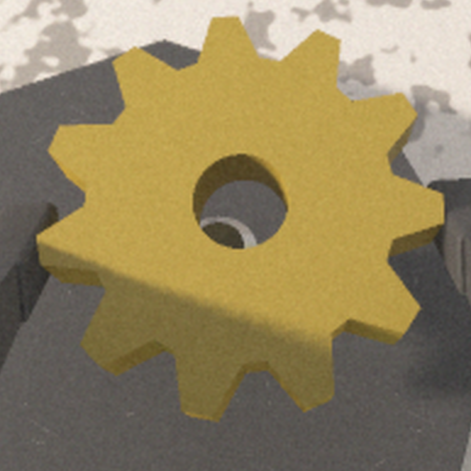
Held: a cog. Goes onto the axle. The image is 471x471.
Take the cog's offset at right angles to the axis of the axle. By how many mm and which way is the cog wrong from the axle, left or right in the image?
3.8 mm right
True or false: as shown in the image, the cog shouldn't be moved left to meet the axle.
False
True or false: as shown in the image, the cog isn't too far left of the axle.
True
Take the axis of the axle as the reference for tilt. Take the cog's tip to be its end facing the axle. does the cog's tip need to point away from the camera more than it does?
no
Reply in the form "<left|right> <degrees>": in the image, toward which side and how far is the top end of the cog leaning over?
left 2.5
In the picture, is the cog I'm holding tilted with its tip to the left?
No
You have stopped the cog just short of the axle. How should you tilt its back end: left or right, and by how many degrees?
Right, 2.5°
